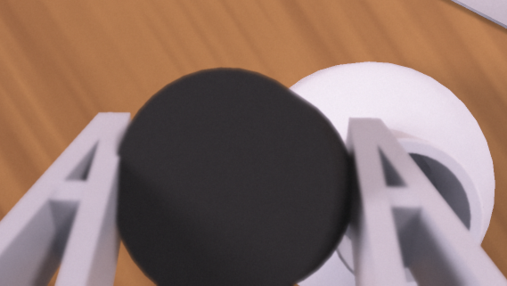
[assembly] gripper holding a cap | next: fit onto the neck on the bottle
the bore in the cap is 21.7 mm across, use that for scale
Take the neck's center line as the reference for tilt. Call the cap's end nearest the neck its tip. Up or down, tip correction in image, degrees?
Up 10°
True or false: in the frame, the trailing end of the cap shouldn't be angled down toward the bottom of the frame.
False
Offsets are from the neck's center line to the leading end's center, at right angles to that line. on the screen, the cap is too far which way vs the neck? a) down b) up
b
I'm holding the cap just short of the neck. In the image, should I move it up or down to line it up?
down
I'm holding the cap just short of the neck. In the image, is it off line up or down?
up
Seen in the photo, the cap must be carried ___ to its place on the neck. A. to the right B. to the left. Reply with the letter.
A
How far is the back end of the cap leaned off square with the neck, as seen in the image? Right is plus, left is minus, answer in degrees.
-16°
